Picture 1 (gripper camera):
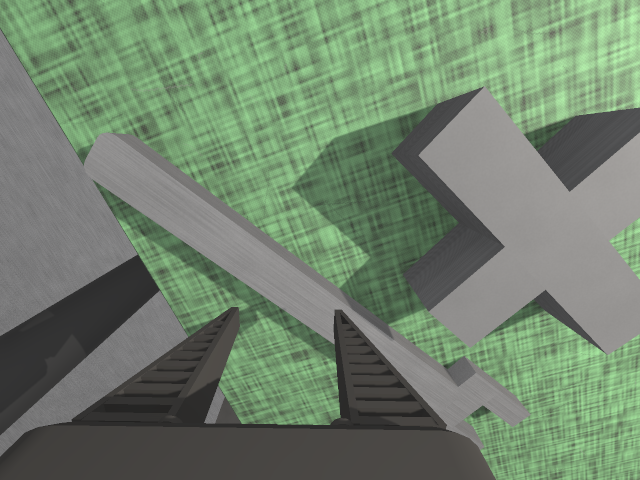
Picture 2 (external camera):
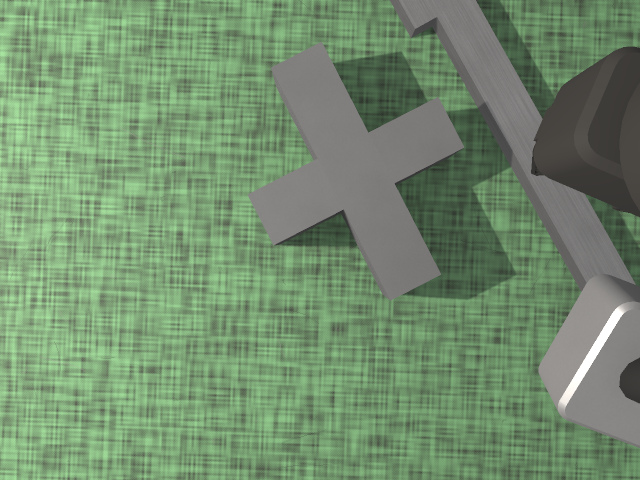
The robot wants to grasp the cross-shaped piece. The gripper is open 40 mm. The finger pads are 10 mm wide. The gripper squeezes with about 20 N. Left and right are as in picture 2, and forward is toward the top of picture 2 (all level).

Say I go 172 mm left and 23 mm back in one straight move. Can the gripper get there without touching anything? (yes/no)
no
